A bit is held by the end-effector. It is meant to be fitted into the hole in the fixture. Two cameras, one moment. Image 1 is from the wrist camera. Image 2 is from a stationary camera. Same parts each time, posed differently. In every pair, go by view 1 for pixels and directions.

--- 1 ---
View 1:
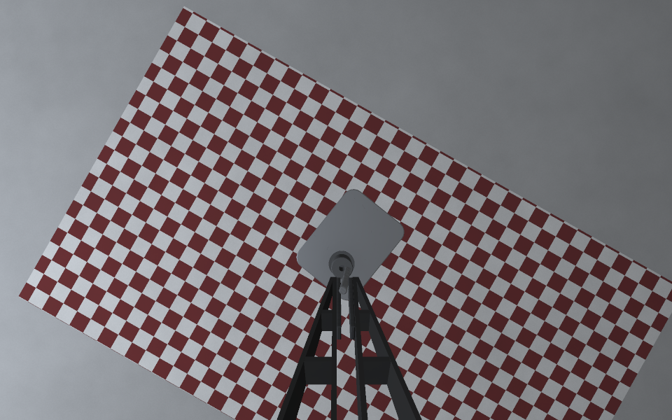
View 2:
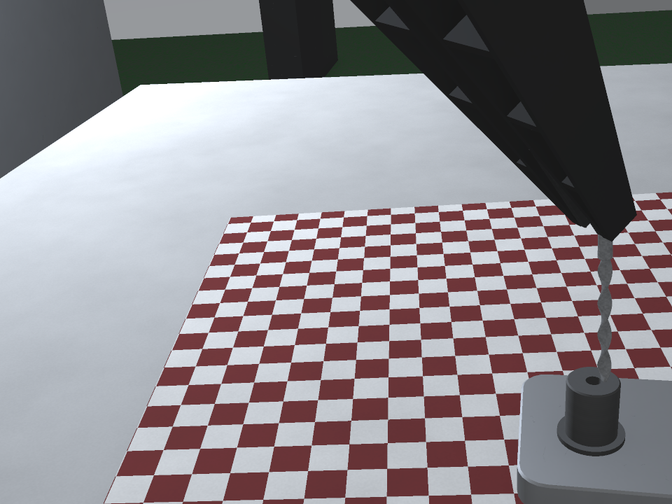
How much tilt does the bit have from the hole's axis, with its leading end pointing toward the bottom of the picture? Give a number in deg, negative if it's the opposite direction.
0.7
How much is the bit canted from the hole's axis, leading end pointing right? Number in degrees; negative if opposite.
4.1
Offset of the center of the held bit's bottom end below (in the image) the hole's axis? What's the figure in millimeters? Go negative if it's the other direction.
-0.2
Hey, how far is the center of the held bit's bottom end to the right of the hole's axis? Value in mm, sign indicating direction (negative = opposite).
3.7
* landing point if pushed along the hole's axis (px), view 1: [347, 267]
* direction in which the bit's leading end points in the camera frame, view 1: [0.07, 0.02, 1.00]

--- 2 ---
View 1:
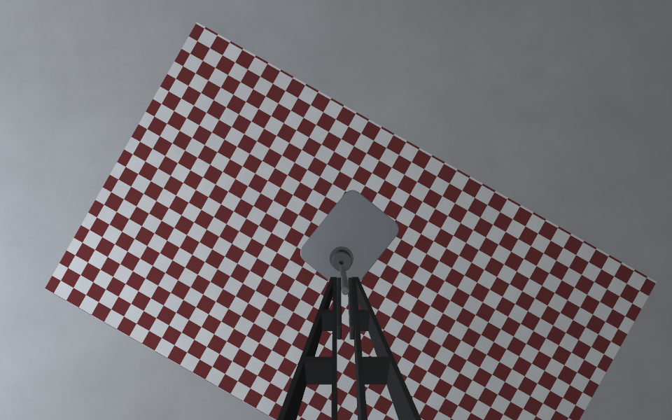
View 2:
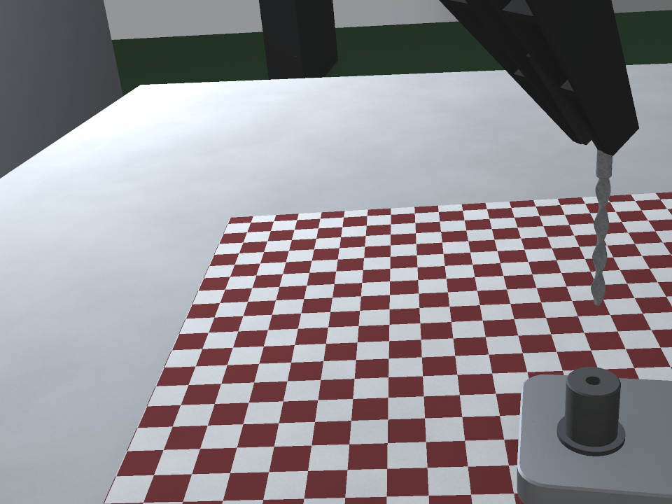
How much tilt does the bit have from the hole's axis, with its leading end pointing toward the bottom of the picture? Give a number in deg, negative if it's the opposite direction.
0.0
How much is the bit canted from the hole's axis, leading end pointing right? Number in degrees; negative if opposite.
0.0
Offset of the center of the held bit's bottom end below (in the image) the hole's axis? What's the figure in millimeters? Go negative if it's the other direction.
0.0
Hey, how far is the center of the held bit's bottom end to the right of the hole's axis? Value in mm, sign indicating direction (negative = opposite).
0.0
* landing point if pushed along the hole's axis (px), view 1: [341, 261]
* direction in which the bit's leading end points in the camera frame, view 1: [0.00, 0.01, 1.00]
